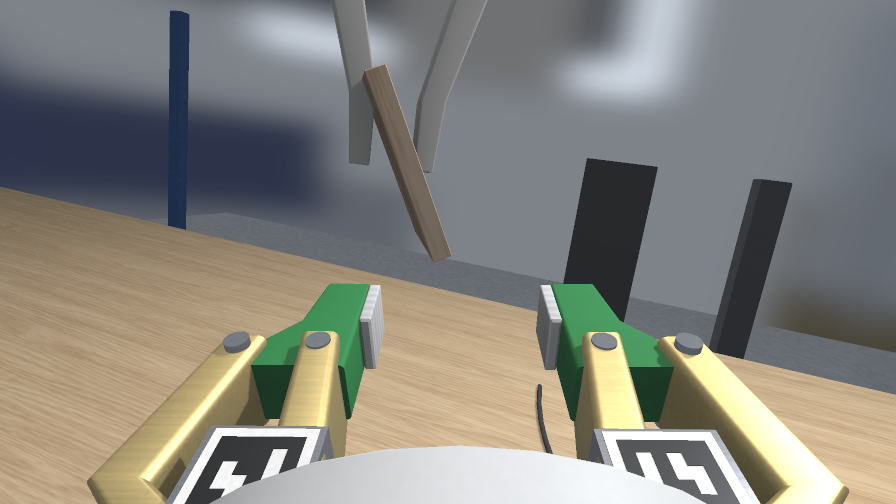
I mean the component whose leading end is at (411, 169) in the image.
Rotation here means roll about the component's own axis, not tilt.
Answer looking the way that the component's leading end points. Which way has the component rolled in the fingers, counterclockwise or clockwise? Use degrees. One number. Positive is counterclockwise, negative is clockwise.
-27
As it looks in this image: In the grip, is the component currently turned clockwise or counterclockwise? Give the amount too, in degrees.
counterclockwise, 27 deg
